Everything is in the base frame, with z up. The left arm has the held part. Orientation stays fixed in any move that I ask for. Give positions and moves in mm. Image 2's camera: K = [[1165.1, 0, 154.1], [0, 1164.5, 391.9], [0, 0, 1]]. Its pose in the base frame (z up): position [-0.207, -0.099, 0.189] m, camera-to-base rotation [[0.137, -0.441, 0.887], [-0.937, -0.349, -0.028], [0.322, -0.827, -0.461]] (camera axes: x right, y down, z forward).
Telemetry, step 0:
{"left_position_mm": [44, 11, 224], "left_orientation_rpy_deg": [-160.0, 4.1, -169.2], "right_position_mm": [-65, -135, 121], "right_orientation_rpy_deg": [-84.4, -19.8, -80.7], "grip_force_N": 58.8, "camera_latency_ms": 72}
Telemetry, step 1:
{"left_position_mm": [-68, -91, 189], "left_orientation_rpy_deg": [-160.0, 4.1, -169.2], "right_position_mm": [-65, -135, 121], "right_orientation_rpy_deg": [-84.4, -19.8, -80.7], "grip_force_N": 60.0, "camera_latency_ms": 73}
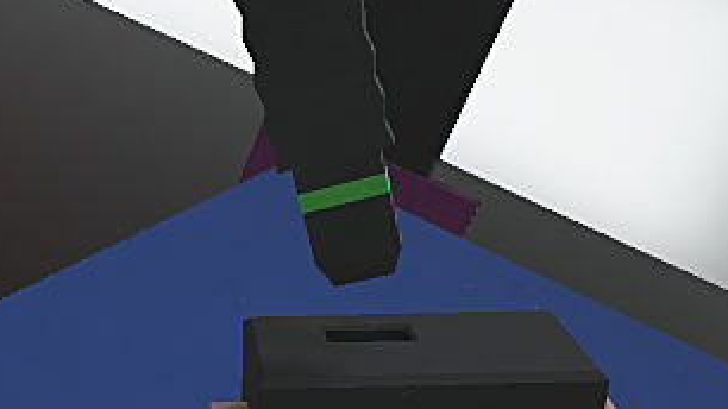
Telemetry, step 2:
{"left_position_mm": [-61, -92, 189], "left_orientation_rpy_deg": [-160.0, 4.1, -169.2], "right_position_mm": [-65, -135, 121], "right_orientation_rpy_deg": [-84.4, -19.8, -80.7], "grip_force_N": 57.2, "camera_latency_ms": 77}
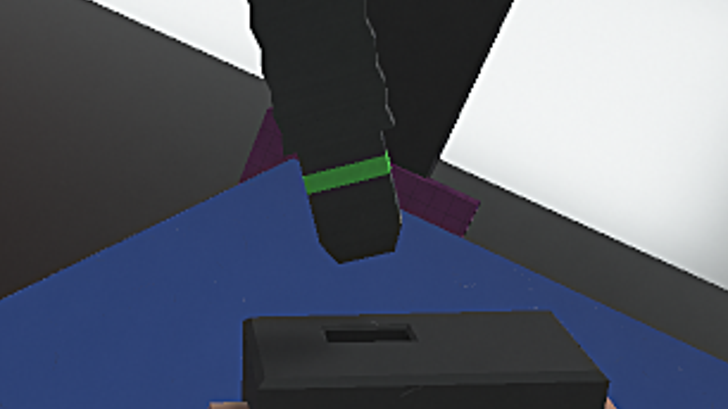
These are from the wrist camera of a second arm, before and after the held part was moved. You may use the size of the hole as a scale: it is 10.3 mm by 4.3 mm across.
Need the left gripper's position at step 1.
[-68, -91, 189]
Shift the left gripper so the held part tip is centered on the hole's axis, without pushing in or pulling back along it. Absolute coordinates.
[-64, -93, 189]
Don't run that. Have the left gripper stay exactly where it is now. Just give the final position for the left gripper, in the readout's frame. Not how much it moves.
[-61, -92, 189]
